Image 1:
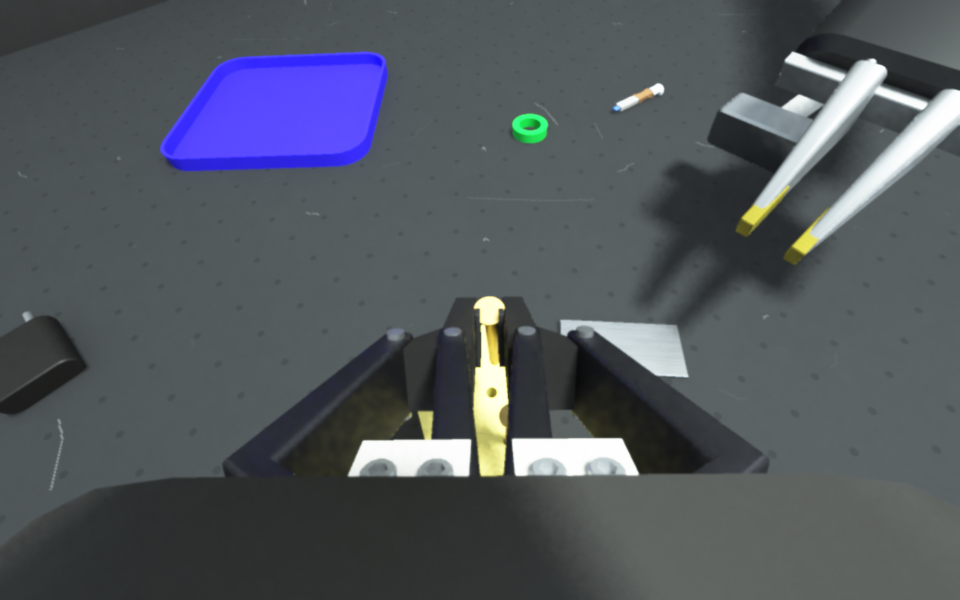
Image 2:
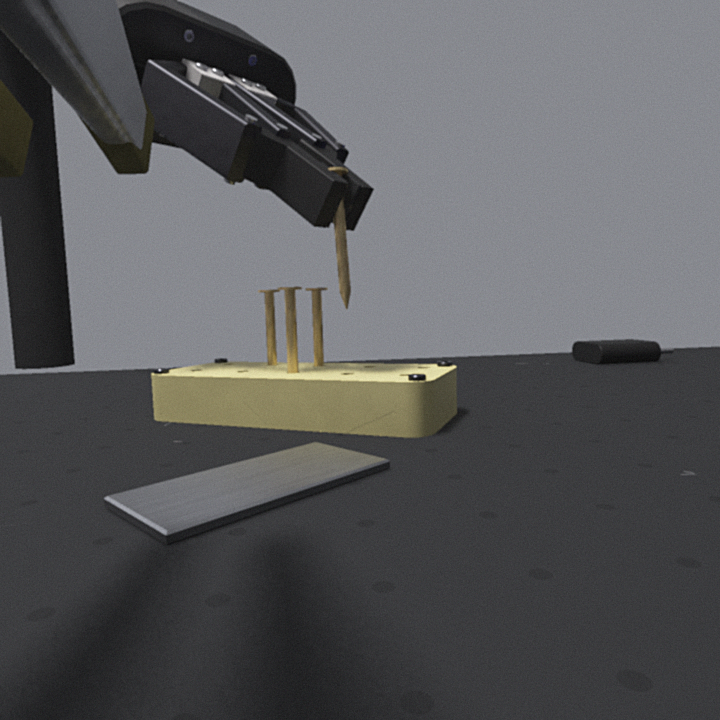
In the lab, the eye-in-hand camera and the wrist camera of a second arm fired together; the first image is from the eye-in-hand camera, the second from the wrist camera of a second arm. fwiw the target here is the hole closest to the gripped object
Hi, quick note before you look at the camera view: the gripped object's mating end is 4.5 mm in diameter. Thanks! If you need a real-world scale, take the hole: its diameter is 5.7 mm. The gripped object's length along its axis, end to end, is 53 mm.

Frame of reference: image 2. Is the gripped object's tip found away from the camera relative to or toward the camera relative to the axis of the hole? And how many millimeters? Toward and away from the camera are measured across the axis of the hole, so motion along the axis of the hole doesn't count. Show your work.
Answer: Image 2: tip at (346, 309), hole at (347, 373)
Image 1: tip at (495, 365), hole at (491, 392)
Let g be the gap along the axis, d the offset away from image 2's camera, and s the offset to the right in image 2
s ≈ 0.5 mm
In image 2 it looks 24.9 mm out along the axis: 0.99 g + 0.13 d = 24.9
In image 1 it looks 1.9 mm across the axis (right is positive): -0.76 d - 0.65 s = 1.9
Solving: g = 25.5 mm, d = -2.9 mm
Answer: Toward, 2.9 mm

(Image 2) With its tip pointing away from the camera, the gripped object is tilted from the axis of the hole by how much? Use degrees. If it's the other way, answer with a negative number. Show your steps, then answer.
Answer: Tip at (346, 309)
50 mm back along its center line: (335, 179)
If it were straight, that would be at (342, 175)
The difference has a component of 2.7 px away from the camera
At about 0.6 px/mm, that's 2.7 / 0.6 = 4.5 mm
Its top leans asin(4.5 / 50) = 5° that way, so its tip points toward the camera
Answer: -5

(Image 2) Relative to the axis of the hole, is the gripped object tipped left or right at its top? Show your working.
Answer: Tip at (346, 309)
50 mm back along its center line: (335, 179)
If it were straight, that would be at (342, 175)
The difference has a component of 7.0 px left
At about 2.63 px/mm, that's 7.0 / 2.63 = 2.7 mm
Its top leans asin(2.7 / 50) = 3° that way, so its tip points right
Answer: Left
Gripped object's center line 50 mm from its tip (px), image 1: (489, 314)
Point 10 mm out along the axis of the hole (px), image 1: (491, 384)
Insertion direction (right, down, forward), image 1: [0.04, 0.56, 0.83]
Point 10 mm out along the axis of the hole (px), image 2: (346, 348)
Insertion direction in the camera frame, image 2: [0.03, 0.99, 0.10]
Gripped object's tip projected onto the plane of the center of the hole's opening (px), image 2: (348, 374)
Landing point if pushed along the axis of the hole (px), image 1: (495, 387)

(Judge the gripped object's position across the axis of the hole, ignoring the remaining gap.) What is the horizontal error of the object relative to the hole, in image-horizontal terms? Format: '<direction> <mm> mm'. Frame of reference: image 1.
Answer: right 1.9 mm

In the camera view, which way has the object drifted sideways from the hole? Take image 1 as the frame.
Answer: To the right

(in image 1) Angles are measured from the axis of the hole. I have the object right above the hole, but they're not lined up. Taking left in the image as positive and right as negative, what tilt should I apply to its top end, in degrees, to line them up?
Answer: -2°

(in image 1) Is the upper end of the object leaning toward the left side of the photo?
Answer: Yes

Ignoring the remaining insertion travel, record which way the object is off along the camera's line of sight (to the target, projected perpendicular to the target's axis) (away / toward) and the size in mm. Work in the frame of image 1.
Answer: Away, 2.3 mm

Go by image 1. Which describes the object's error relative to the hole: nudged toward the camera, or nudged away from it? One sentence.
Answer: It's nudged away from the camera.

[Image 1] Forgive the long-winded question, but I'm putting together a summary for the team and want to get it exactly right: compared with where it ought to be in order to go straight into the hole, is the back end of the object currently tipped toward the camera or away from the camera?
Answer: Toward

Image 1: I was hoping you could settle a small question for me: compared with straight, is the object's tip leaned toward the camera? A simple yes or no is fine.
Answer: No
